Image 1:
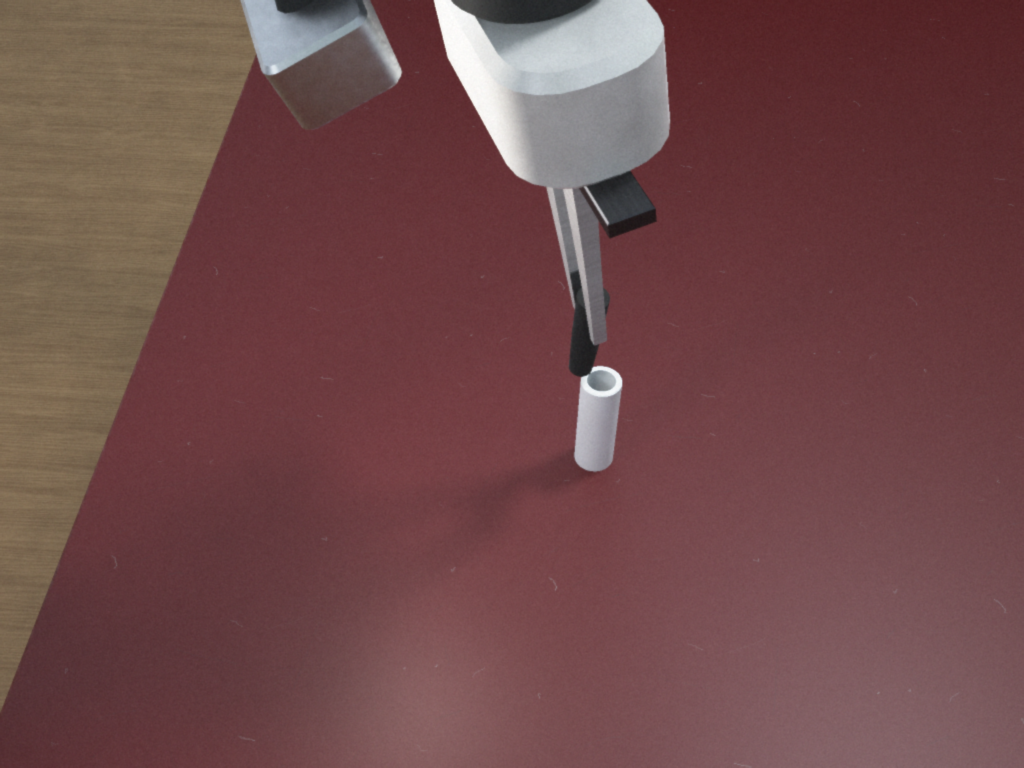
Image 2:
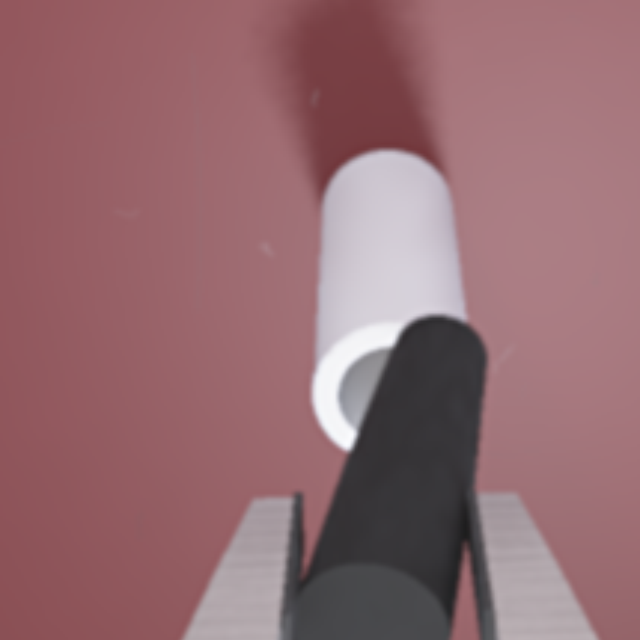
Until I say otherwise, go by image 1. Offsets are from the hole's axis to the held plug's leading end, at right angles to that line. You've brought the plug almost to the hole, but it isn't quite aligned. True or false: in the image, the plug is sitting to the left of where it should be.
True
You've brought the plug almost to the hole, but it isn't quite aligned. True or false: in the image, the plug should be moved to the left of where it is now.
False
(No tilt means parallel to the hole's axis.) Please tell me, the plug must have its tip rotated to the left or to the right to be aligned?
To the right.
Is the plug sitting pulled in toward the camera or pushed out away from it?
Pushed out away from the camera, 0.9 mm.
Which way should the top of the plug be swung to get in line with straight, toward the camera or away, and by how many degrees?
Away from the camera, 8°
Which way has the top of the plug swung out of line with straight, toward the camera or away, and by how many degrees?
Toward the camera, 8°
